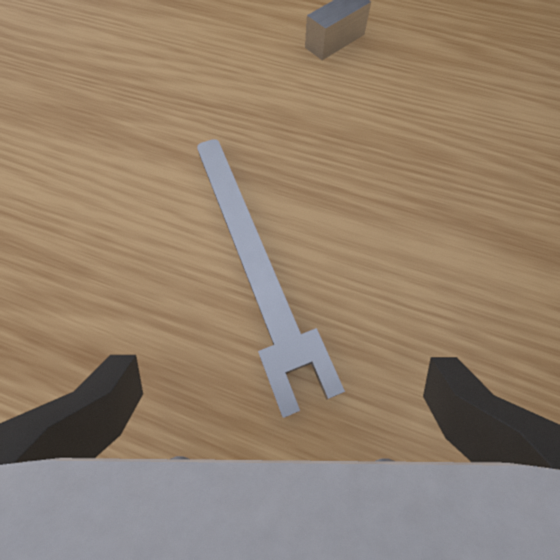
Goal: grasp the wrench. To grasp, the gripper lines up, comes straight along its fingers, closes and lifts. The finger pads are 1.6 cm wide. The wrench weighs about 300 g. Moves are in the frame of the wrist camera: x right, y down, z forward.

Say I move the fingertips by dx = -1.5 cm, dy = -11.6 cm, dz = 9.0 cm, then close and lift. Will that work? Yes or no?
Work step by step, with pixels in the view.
Open fingertips: (175, 131) and (334, 131)
Their height above the table: 6.2 cm
Way in: clear.
Between the pads: nothing. They close 6.5 cm to the side of it.
Answer: No
